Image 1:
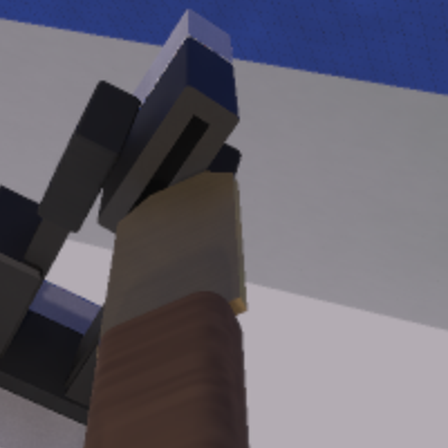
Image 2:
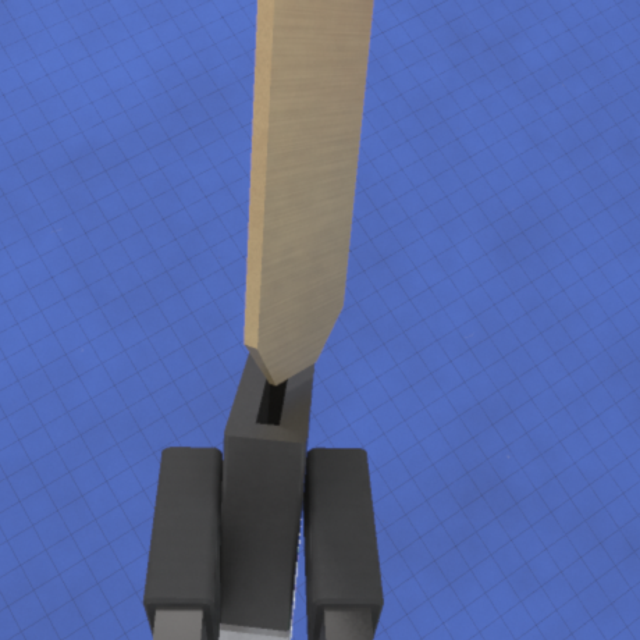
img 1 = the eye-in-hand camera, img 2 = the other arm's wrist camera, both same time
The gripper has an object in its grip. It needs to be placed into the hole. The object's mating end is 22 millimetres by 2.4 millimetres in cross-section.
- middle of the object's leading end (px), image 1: (178,186)
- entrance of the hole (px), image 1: (166,171)
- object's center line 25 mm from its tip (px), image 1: (175,246)
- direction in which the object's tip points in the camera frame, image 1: [-0.01, -0.51, 0.86]
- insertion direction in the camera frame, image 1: [-0.01, -0.50, 0.87]
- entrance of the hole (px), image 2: (275,387)
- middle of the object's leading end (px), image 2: (293,372)
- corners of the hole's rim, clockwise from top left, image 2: (271,355), (291,357), (279,425), (255,423)
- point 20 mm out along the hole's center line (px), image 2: (283,262)
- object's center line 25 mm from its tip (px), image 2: (305,209)
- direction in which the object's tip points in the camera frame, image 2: [-0.05, 0.91, 0.40]
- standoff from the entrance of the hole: 3 mm
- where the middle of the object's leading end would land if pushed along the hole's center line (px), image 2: (292,389)
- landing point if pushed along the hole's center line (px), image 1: (178,180)
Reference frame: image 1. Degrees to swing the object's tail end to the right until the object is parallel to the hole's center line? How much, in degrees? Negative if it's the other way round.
0.5
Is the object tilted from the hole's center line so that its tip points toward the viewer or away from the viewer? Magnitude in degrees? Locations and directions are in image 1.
0.8° toward
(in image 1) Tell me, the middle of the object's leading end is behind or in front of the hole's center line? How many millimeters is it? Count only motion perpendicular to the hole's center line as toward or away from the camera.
2 mm behind
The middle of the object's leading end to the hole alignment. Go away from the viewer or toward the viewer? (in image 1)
toward
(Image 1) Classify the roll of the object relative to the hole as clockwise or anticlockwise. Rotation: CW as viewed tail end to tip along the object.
clockwise
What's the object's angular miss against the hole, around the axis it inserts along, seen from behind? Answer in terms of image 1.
31.3 degrees clockwise
